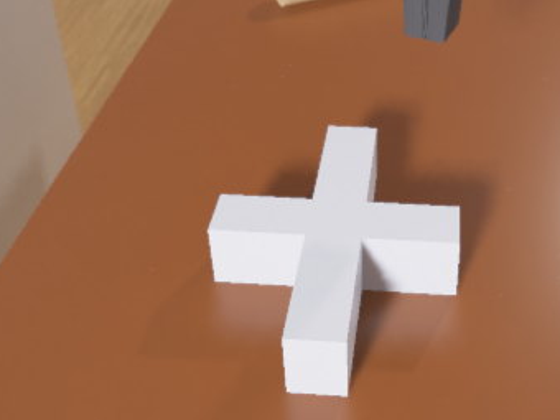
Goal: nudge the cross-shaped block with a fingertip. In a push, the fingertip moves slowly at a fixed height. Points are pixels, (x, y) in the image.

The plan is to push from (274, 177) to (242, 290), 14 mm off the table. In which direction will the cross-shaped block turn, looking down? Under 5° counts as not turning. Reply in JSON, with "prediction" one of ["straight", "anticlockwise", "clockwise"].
{"prediction": "anticlockwise"}

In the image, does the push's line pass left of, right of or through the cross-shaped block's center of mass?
Left of it

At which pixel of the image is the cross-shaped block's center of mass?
(337, 244)
